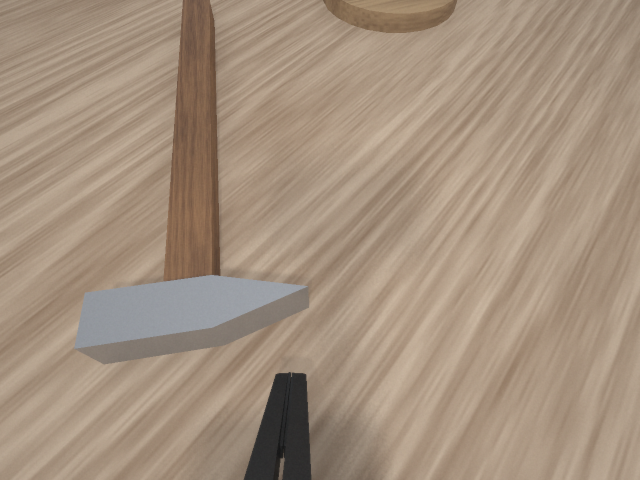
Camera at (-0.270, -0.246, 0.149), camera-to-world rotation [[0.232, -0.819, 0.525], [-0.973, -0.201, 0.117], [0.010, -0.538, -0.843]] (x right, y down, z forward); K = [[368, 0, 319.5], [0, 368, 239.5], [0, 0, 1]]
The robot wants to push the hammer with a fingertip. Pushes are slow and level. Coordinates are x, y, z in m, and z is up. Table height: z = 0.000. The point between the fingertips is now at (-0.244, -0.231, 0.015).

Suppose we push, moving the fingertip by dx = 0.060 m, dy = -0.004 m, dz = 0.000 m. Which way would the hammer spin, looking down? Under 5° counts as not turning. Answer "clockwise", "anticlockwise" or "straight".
straight
